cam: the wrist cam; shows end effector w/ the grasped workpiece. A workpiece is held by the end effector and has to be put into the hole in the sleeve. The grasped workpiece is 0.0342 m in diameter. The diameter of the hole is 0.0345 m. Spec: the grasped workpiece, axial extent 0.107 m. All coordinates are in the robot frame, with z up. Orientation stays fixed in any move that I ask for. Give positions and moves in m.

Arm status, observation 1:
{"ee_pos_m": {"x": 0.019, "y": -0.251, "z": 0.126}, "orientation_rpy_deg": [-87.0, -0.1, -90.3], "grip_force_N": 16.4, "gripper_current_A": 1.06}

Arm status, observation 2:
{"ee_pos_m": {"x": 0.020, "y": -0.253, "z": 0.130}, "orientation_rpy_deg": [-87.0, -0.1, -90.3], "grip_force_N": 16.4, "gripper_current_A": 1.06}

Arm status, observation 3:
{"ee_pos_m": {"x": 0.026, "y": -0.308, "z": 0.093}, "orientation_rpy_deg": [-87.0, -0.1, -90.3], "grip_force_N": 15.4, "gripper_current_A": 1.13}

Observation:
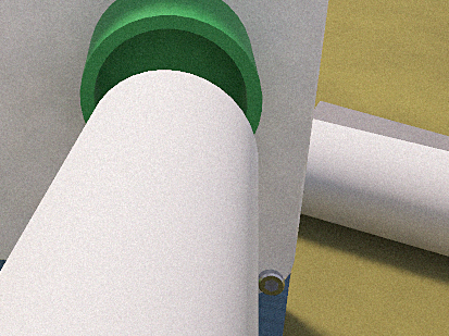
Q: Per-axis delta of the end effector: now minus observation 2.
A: {"x": 0.006, "y": -0.055, "z": -0.037}
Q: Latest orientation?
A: [-87.0, -0.1, -90.3]
